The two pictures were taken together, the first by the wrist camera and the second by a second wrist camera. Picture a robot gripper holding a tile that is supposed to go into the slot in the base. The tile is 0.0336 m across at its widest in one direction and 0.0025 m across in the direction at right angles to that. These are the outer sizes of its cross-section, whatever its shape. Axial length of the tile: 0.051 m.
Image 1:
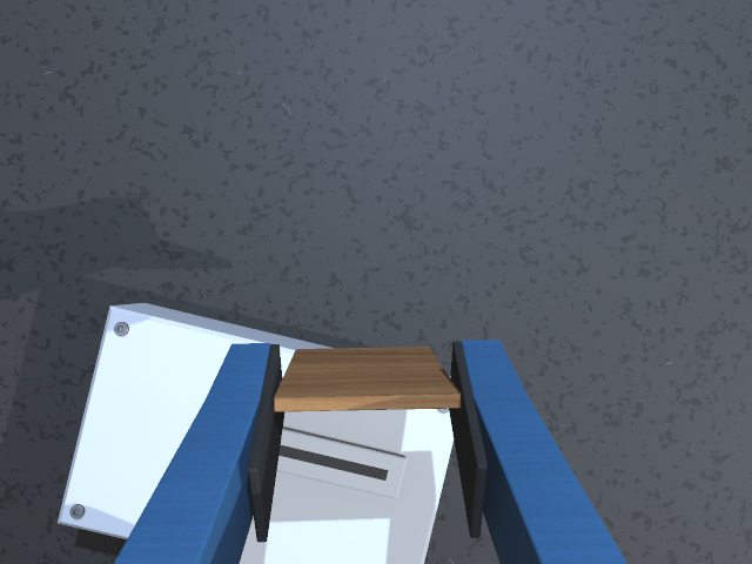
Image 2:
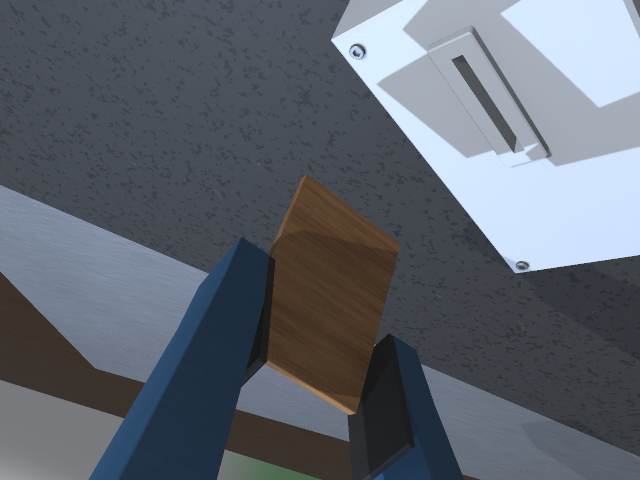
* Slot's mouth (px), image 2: x=489, y=107
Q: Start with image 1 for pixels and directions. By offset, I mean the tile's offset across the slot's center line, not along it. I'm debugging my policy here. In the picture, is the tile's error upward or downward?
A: Upward
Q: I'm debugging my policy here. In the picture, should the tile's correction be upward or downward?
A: Downward
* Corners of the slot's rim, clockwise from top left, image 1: x=274, y=443, x=388, y=470, x=385, y=480, x=271, y=453
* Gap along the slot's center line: 26.4 mm
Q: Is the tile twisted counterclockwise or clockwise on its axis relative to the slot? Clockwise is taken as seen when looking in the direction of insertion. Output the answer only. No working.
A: Counterclockwise
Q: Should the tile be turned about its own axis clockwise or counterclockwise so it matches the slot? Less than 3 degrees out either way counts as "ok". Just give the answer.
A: Clockwise
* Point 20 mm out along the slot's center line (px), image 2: x=477, y=162
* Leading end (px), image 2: x=352, y=211
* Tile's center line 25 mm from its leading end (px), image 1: x=364, y=373
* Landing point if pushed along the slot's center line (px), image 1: x=362, y=343
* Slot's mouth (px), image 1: x=329, y=462
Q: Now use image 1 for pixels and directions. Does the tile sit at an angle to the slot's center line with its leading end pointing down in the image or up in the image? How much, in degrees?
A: 4 degrees up
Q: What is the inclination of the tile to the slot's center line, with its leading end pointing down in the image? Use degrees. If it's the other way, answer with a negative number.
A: -4
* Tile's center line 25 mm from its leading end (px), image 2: x=327, y=284
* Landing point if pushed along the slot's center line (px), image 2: x=377, y=143
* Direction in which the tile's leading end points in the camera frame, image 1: [-0.04, -0.07, 1.00]
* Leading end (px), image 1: x=362, y=352
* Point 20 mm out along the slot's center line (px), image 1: x=326, y=481
